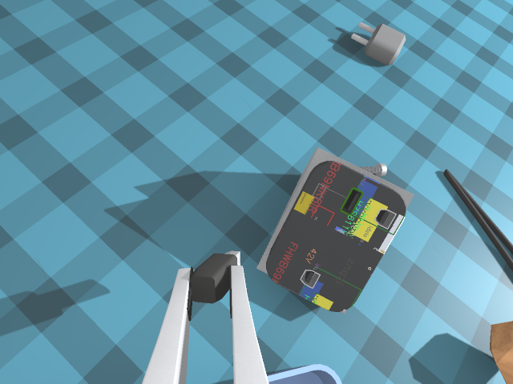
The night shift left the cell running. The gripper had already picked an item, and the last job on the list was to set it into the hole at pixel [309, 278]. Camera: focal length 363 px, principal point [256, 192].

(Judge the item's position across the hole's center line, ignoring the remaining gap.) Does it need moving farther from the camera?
Yes.

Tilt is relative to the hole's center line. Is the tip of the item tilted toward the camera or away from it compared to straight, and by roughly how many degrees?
Toward the camera, 2°

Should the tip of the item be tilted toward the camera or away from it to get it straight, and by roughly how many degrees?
Away from the camera, 2°

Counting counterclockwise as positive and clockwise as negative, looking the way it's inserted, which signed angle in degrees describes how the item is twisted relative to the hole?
27°

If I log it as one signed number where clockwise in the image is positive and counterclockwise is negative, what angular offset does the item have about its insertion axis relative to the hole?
-27°

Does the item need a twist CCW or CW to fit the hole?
It needs a 27° twist CW.

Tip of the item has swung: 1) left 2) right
2

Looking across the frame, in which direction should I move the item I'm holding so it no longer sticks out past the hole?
To the right.

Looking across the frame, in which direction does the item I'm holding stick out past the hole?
To the left.
